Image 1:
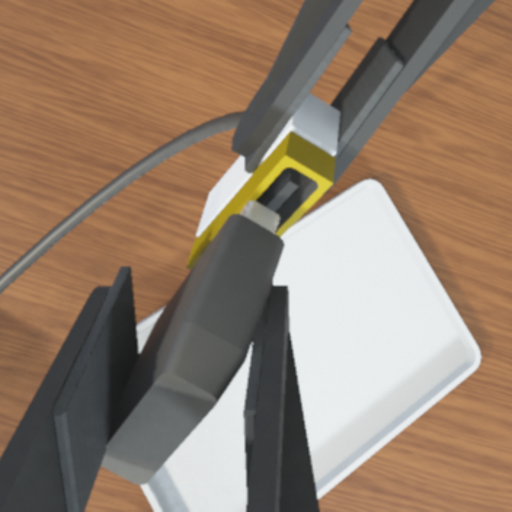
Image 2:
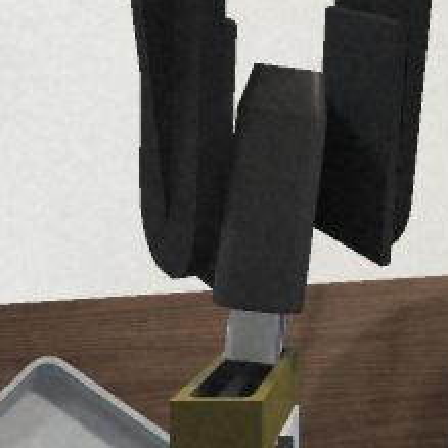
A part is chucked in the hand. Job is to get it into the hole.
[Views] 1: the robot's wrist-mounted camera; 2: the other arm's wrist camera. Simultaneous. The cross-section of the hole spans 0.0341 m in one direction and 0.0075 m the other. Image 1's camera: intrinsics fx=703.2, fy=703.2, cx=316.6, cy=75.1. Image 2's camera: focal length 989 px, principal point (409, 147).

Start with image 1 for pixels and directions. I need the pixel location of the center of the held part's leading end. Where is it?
(228, 259)
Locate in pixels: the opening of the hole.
(255, 228)
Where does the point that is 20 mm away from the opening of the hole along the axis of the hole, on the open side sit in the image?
(236, 312)
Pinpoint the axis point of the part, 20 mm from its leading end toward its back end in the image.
(192, 341)
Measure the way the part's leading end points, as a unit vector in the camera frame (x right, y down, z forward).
[0.20, -0.48, 0.85]
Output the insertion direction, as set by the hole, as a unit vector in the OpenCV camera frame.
[0.09, -0.53, 0.84]
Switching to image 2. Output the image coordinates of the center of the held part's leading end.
(258, 343)
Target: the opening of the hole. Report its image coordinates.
(243, 369)
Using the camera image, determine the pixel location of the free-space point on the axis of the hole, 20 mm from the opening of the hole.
(244, 216)
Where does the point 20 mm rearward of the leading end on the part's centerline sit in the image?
(276, 201)
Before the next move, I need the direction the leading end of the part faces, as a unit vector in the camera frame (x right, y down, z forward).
[-0.12, 0.99, -0.06]
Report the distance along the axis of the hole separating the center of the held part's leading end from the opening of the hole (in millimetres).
2.0 mm
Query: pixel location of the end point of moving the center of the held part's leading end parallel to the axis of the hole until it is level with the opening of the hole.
(258, 357)
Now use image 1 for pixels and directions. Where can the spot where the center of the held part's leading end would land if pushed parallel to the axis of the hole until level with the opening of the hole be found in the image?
(229, 251)
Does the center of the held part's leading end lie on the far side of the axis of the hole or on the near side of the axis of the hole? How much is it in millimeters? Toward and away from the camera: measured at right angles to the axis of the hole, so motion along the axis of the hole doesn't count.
Far side, 7.9 mm
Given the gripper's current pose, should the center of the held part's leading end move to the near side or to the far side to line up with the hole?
Near side
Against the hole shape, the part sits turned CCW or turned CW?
CCW
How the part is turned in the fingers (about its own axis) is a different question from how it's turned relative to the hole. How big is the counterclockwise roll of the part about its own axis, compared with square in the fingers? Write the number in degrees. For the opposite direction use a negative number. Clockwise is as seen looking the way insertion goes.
-30.0
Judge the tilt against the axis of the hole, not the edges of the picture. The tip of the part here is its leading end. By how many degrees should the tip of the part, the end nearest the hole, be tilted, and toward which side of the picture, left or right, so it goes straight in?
6.8° to the left
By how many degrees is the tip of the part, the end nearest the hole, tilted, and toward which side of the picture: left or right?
6.8° to the right
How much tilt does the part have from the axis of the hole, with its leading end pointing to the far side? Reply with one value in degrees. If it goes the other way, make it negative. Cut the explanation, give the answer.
1.3
